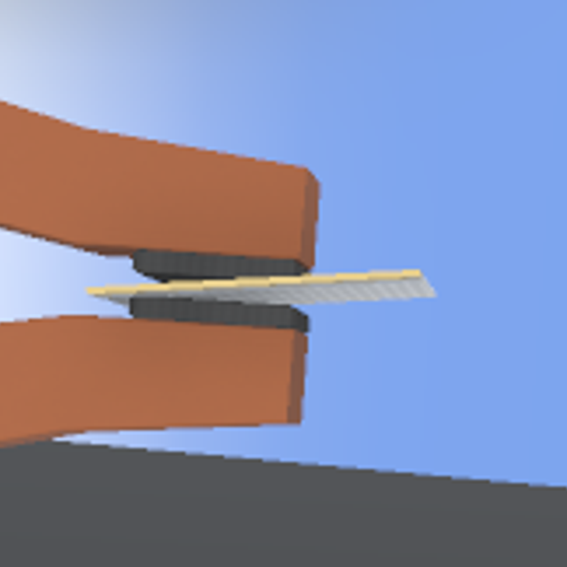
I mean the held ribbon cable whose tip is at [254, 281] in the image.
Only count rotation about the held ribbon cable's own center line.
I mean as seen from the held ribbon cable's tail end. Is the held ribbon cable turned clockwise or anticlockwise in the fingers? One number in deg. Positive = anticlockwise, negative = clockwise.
-7

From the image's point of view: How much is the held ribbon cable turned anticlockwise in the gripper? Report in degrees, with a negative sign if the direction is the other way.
7

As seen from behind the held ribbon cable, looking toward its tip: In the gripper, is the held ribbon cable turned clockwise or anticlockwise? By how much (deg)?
7° clockwise
